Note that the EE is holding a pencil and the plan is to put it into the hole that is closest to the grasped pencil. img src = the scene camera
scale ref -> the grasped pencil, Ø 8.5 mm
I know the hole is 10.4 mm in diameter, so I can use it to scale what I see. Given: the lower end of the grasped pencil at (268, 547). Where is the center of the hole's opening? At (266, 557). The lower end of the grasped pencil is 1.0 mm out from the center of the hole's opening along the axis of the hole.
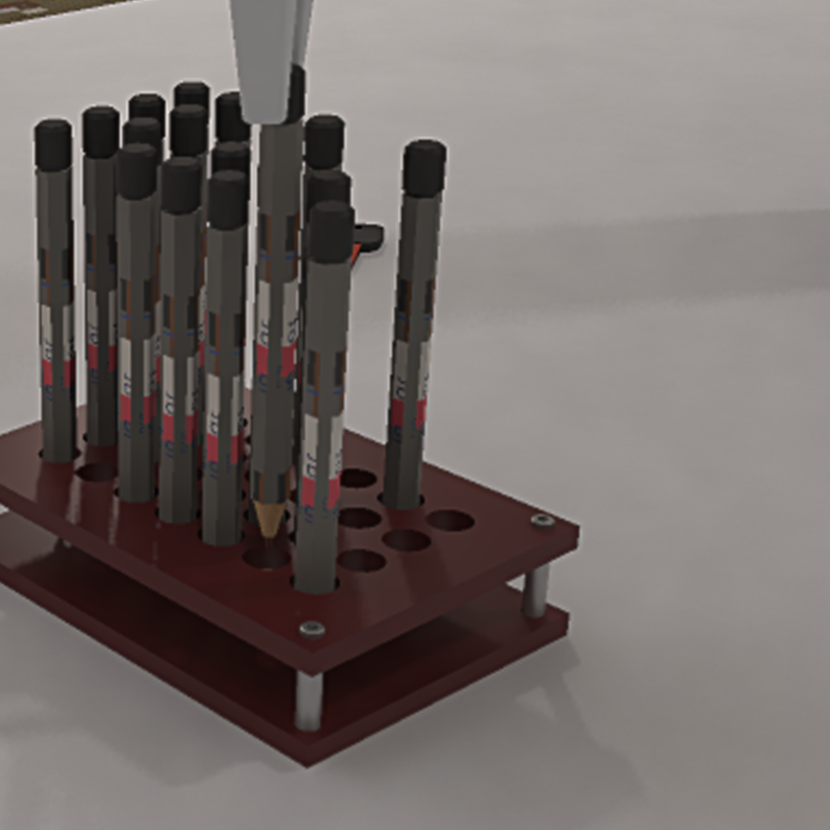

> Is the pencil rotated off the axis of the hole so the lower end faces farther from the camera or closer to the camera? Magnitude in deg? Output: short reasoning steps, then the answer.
Lower end at (268, 547)
50 mm back along its center line: (275, 329)
If it were straight, that would be at (276, 331)
The difference has a component of 2.5 px farther from the camera
At about 1.86 px/mm, that's 2.5 / 1.86 = 1.3 mm
Its back end leans asin(1.3 / 50) = 1° that way, so its lower end points closer to the camera
Final answer: 1° closer
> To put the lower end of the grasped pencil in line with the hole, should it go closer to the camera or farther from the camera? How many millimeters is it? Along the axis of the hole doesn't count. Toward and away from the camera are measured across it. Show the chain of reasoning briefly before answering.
Lower end at (268, 547), hole at (266, 557)
Gap along the axis ≈ 1.0 mm
Pushed straight in, it lands at (268, 551)
Its miss has a component of 6.2 px farther from the camera
Scale that way ≈ 2.24 px/mm
Offset = 6.2 / 2.24 = 2.8 mm
Final answer: 2.8 mm closer
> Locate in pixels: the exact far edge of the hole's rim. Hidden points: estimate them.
(267, 546)
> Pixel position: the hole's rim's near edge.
(266, 569)
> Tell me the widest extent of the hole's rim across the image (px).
49
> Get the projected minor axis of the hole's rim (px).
23
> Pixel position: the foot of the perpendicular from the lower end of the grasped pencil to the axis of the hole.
(266, 553)
